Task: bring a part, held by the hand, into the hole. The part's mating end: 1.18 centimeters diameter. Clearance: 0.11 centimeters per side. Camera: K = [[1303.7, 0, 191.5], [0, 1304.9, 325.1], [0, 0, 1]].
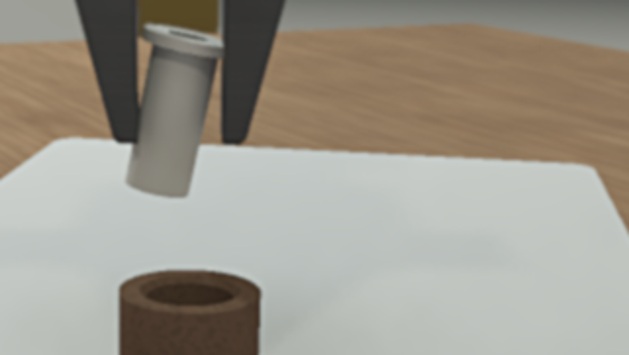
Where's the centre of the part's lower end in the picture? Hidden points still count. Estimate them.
[156, 188]
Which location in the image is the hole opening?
[189, 290]
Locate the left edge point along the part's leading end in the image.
[124, 181]
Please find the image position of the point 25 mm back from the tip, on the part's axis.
[185, 50]
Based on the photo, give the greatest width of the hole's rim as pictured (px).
87 px
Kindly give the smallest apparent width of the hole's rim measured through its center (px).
27 px
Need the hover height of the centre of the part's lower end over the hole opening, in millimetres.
9 mm
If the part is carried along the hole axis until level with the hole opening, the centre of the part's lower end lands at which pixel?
[156, 235]
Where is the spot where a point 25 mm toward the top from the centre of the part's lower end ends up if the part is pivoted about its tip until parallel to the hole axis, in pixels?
[157, 47]
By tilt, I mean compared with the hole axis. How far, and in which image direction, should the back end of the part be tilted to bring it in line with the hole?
11° to the left
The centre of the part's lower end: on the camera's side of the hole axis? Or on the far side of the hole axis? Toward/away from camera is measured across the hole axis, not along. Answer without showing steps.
far side
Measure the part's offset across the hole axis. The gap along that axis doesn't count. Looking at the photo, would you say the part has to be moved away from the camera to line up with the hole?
No
